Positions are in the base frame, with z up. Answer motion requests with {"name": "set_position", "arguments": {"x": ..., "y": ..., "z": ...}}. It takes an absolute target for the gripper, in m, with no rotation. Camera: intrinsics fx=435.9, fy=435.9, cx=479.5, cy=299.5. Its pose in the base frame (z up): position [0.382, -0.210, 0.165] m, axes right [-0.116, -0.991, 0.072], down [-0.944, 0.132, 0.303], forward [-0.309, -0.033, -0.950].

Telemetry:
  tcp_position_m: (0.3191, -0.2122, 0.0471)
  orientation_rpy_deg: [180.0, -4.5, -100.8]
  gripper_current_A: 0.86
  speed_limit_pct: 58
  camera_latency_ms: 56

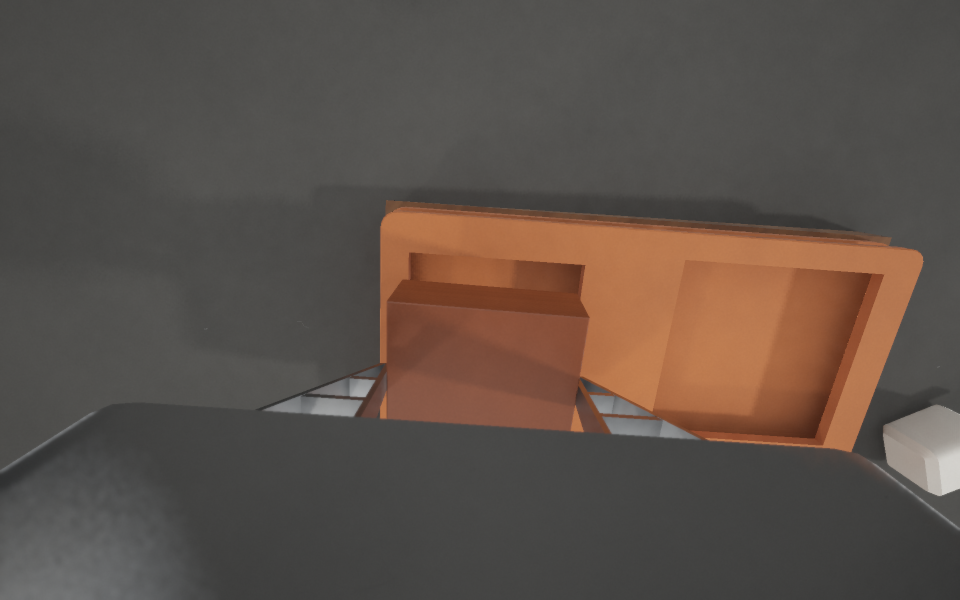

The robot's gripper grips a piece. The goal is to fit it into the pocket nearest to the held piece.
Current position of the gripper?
(0.3191, -0.2122, 0.0471)
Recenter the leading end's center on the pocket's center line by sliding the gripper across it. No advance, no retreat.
{"name": "set_position", "arguments": {"x": 0.3214, "y": -0.2151, "z": 0.0473}}
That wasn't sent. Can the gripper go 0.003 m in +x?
{"name": "set_position", "arguments": {"x": 0.3221, "y": -0.2122, "z": 0.0471}}
